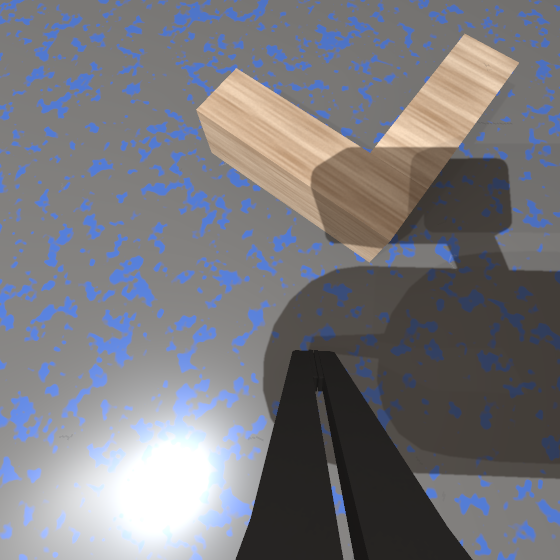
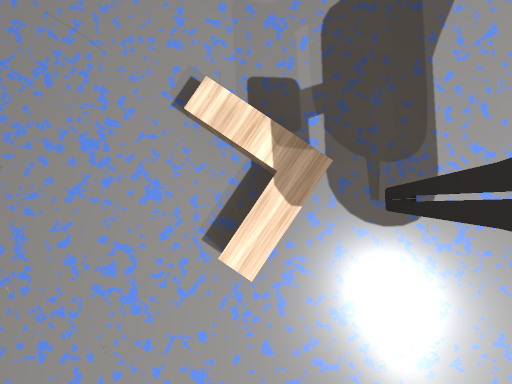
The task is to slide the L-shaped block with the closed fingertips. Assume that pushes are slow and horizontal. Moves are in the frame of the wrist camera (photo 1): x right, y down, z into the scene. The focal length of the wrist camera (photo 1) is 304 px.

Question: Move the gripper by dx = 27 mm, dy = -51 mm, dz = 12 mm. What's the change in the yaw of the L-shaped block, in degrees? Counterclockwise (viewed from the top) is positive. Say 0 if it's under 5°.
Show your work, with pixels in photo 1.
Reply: The push goes from (312, 355) to (380, 212).
In photo 1, it goes mostly up.
The center of mass is at (361, 151). Projected to the push's height, it's at (359, 156).
The push's line passes right of the center of mass.
Pushing up, right of the center of mass, turns it counterclockwise.
Answer: 15

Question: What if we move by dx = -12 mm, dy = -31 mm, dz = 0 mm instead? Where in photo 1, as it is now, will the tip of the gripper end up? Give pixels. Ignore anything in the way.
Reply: (278, 264)

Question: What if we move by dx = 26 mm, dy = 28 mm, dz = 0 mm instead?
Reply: (390, 438)

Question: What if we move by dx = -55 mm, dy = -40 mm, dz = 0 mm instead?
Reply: (149, 238)

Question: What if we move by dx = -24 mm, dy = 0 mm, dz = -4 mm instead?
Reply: (239, 359)

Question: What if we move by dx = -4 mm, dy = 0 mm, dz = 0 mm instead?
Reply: (299, 355)
